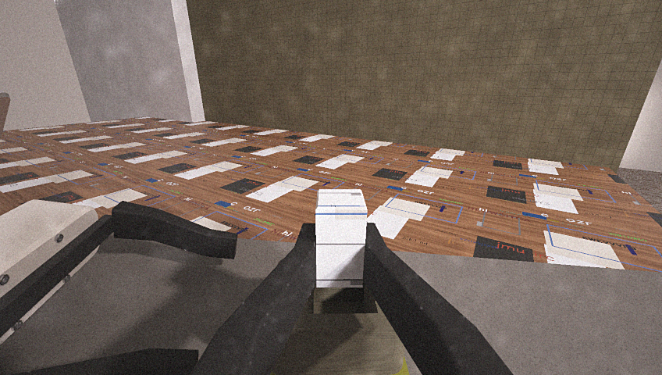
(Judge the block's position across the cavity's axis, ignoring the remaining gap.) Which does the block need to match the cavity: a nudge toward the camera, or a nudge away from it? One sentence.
It needs a nudge away from the camera.
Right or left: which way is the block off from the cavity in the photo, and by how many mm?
Left, 1 mm
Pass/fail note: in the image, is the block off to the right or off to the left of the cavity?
Off to the left
